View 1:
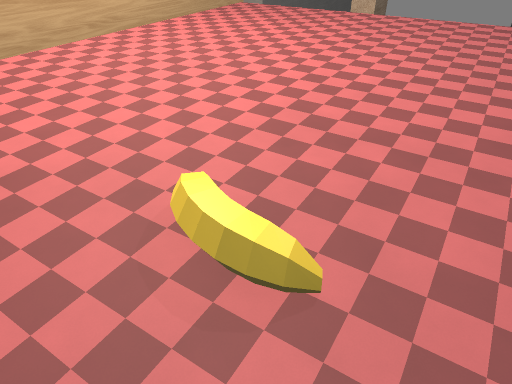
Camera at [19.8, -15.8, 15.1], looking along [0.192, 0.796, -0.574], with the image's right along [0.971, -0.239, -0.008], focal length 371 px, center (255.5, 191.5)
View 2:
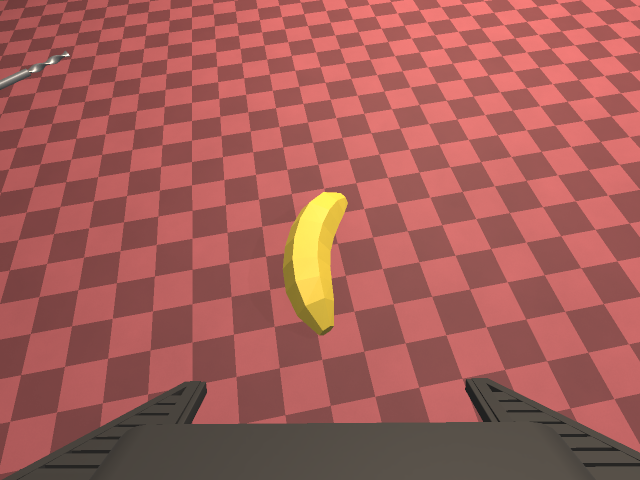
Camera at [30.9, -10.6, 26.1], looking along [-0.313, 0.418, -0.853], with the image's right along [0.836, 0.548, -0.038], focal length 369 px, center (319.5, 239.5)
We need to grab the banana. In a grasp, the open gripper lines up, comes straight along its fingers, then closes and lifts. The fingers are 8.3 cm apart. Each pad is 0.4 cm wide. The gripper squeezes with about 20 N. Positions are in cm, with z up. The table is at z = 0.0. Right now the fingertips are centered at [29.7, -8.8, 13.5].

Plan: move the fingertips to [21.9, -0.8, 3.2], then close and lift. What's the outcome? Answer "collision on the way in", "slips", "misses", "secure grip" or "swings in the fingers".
slips

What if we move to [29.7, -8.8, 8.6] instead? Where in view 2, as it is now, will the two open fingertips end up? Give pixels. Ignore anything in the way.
[240, 406] and [431, 405]

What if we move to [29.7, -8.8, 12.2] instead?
[218, 393] and [453, 390]

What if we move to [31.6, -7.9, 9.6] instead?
[284, 412] and [490, 411]

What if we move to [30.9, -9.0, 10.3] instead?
[251, 424] and [468, 423]

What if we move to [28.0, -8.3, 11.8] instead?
[197, 358] and [415, 355]

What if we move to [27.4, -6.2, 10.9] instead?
[225, 315] and [418, 312]
